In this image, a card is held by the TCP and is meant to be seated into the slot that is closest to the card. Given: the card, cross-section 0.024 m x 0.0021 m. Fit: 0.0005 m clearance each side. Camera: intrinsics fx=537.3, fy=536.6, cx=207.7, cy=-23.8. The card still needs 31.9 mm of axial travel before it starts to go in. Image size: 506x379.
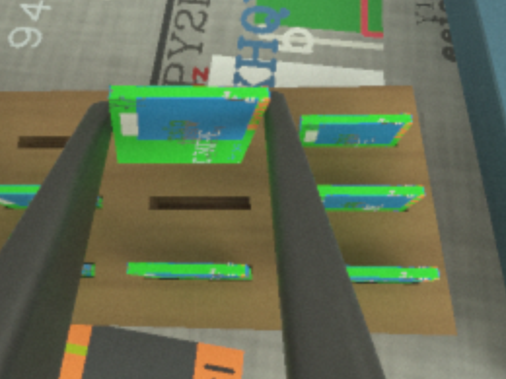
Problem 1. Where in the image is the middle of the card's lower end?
(179, 158)

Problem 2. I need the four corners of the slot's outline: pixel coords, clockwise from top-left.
(149, 196), (250, 196), (250, 210), (148, 209)

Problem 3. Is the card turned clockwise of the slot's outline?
No.

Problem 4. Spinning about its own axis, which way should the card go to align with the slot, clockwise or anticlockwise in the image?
It should go clockwise.

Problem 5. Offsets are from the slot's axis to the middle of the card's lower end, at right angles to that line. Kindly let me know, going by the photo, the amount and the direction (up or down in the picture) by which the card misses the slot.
Up, 3.9 mm

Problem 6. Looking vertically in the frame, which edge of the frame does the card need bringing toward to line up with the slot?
The bottom edge

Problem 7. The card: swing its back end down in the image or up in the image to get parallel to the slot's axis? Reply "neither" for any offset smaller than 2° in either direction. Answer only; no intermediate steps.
Down

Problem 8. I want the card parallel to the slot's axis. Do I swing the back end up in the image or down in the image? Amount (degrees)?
Down, 5°

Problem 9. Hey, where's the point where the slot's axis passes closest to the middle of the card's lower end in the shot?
(179, 179)

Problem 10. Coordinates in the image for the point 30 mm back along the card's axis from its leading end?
(189, 97)

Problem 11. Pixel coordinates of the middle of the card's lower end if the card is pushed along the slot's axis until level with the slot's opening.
(198, 186)

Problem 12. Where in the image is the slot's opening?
(199, 203)

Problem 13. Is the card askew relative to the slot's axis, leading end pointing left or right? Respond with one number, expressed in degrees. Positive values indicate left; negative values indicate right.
11

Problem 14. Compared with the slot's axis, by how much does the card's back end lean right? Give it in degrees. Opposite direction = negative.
11

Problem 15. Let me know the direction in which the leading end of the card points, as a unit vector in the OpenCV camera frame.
[-0.09, 0.58, 0.81]

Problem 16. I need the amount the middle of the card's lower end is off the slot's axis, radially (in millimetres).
3.9 mm
